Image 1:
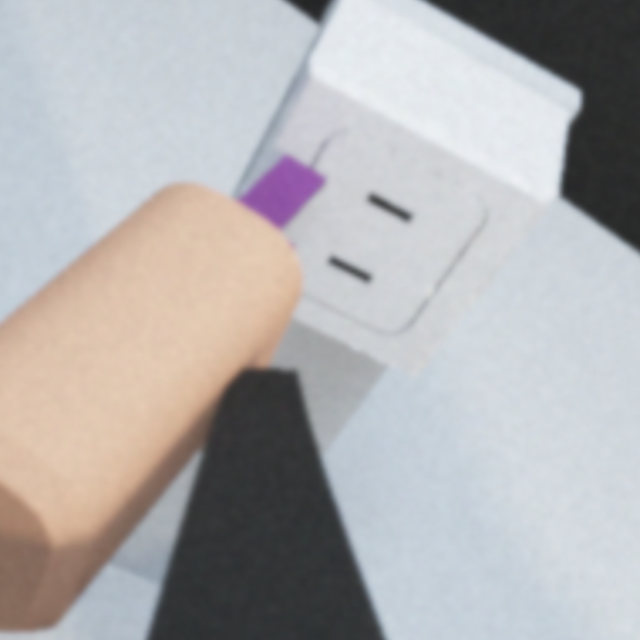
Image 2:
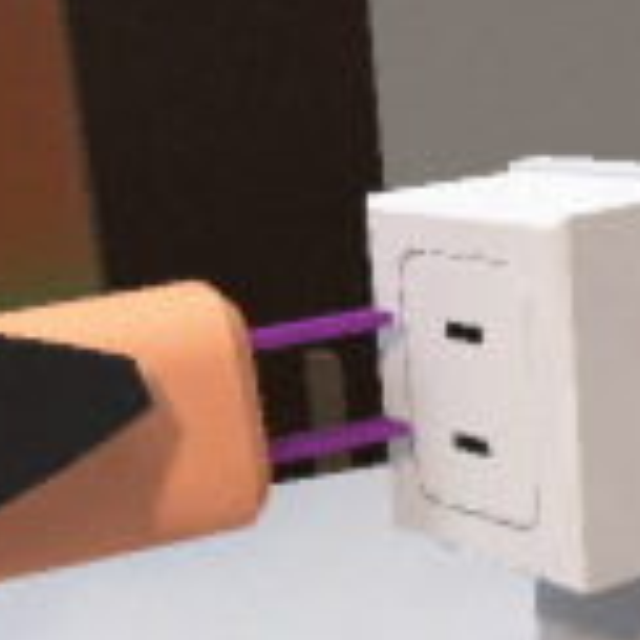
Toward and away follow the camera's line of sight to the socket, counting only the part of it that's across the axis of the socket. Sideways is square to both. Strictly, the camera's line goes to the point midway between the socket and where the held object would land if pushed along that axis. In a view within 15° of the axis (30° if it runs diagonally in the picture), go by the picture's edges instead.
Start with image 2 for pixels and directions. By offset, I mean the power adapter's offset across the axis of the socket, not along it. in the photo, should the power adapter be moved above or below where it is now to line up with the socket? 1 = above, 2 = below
2

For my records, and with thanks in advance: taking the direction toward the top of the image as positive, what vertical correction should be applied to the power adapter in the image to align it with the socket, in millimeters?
-3.9 mm

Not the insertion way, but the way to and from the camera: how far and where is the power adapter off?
11.1 mm too far from the camera

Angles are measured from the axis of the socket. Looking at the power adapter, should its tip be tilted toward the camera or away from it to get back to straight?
away

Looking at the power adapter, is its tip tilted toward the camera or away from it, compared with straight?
toward

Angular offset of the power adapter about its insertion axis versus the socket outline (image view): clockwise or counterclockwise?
counterclockwise

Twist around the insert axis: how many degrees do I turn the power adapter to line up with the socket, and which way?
4°, clockwise

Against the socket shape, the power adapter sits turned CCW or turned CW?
CCW

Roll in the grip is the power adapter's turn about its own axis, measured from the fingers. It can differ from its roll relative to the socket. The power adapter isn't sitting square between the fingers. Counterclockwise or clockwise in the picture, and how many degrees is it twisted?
Clockwise, 24°

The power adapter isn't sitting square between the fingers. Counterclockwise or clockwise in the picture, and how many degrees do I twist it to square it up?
Counterclockwise, 24°

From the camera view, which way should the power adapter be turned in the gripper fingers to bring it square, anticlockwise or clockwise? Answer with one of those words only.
anticlockwise
